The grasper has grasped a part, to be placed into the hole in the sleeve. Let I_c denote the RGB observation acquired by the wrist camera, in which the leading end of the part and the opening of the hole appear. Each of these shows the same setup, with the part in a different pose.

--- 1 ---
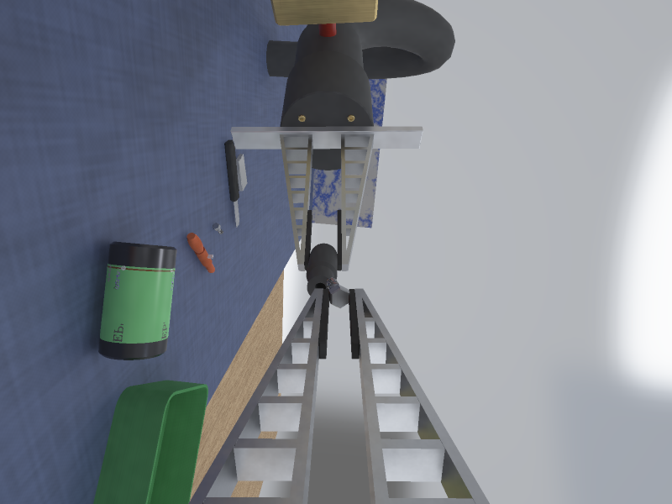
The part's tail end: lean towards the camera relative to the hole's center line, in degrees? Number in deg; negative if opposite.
7

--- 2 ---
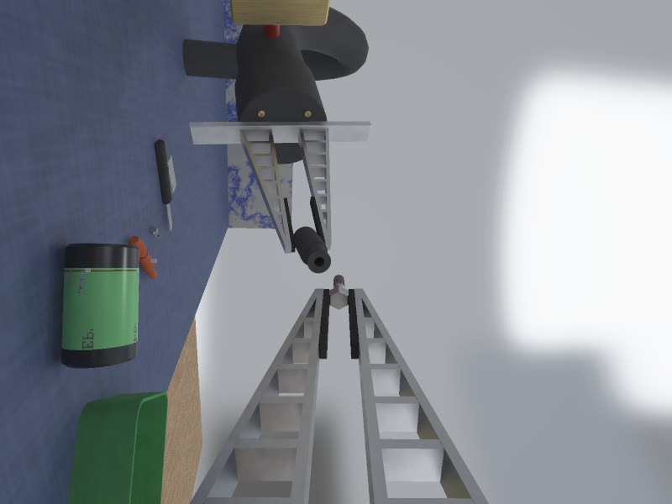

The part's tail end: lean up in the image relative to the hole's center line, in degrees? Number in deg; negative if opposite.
-1

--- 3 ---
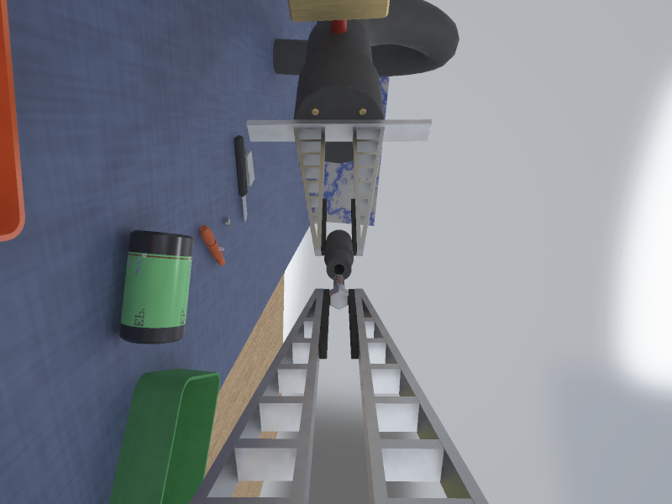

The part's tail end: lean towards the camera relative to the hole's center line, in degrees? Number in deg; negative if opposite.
0

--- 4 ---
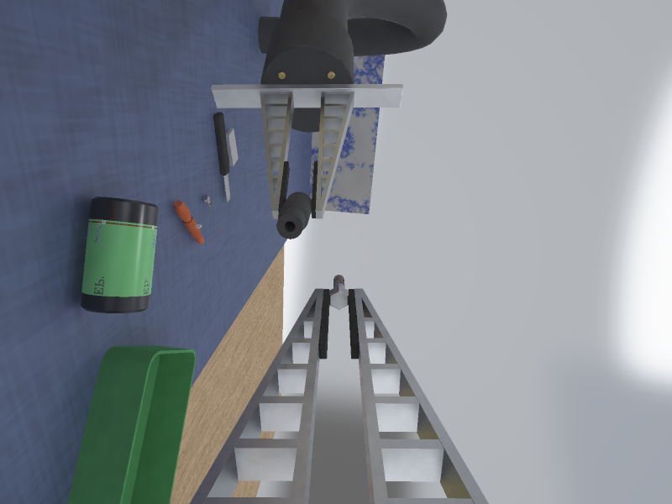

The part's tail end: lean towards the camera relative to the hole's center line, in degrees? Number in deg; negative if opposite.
1
